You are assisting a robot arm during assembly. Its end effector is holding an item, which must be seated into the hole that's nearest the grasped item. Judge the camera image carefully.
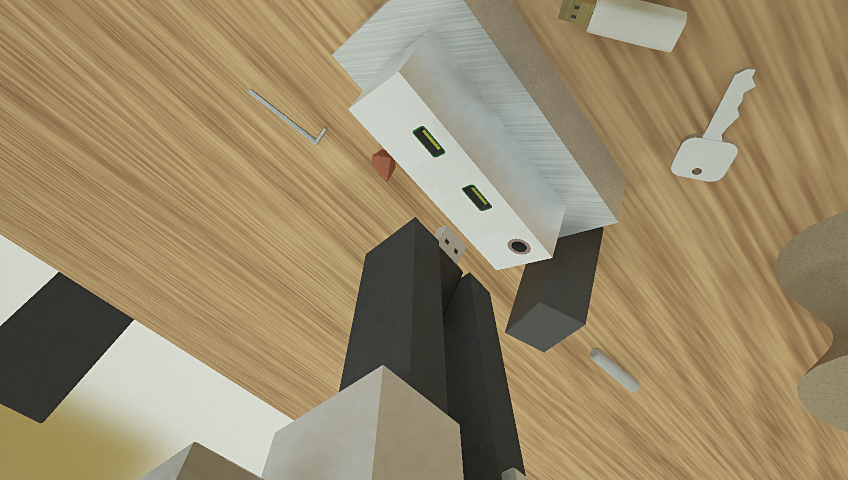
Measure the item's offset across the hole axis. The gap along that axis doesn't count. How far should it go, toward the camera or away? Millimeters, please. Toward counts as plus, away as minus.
-1 mm
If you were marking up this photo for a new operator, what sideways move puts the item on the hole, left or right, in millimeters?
Right, 3 mm
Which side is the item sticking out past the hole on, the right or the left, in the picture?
left
